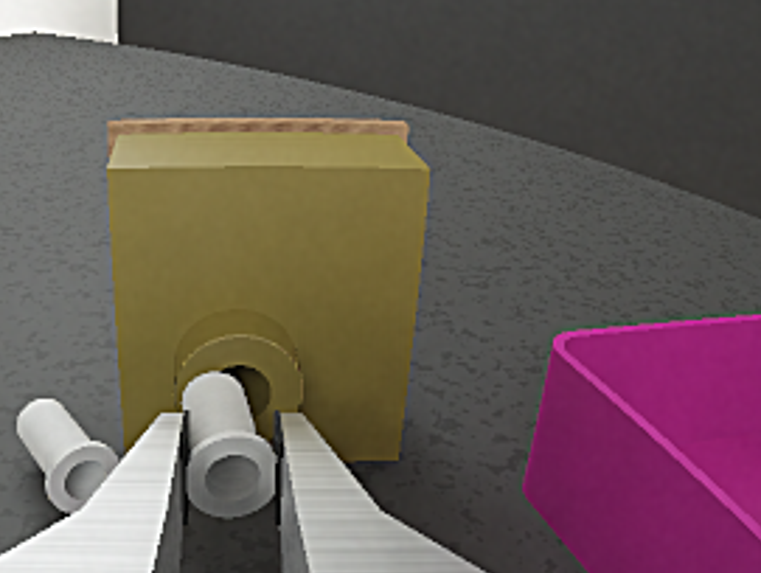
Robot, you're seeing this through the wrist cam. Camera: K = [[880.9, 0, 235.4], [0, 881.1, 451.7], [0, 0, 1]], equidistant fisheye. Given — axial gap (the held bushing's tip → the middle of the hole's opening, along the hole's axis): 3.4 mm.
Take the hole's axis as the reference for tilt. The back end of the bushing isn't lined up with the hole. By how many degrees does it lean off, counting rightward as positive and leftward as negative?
+5.5°
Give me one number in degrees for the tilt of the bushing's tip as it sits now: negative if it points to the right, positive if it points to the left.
+5.5°
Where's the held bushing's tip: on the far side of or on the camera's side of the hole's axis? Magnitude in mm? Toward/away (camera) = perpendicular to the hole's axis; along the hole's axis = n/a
Camera's side, 1.0 mm
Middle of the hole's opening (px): (238, 394)
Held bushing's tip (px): (213, 400)
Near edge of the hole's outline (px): (236, 365)
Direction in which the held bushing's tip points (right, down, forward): [-0.15, -0.54, 0.83]
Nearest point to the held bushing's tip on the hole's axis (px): (239, 402)
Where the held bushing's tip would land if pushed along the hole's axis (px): (212, 392)
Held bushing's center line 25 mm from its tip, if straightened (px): (217, 470)
